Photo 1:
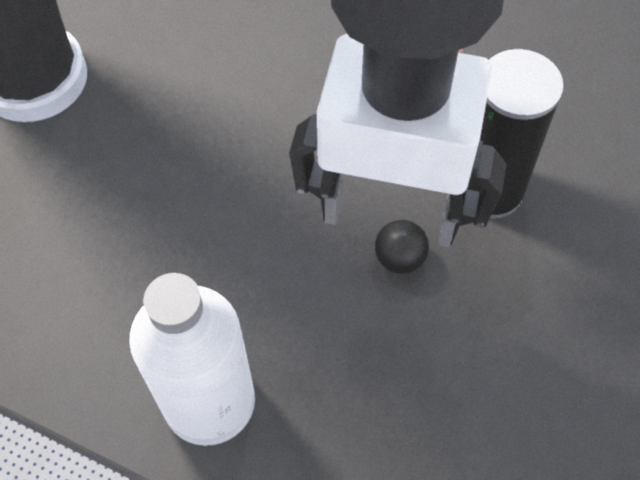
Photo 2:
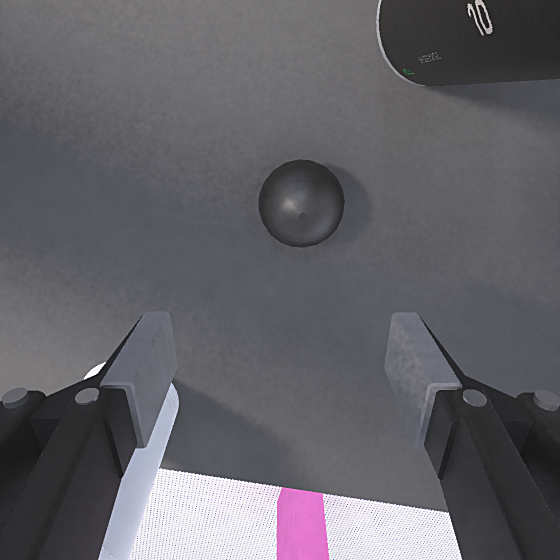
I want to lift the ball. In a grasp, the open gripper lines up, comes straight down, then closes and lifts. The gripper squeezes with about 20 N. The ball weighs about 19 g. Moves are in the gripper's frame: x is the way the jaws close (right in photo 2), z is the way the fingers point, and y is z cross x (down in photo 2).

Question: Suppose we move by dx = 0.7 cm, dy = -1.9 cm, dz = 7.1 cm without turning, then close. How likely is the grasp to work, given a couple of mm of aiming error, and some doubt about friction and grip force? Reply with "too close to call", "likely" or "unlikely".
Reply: likely

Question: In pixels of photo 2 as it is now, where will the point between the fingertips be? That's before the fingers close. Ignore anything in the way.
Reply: (296, 216)

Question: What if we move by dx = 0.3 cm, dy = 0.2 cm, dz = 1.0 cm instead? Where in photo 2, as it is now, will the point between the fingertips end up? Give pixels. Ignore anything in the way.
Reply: (290, 329)

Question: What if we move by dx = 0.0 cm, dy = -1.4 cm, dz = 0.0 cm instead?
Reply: (281, 302)

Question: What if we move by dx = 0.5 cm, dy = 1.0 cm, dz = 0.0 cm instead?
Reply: (297, 366)

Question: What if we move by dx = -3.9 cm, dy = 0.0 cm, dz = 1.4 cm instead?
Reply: (166, 316)

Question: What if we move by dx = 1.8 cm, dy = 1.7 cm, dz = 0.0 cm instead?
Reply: (336, 384)

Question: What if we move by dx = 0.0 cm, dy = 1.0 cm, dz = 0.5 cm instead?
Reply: (280, 355)
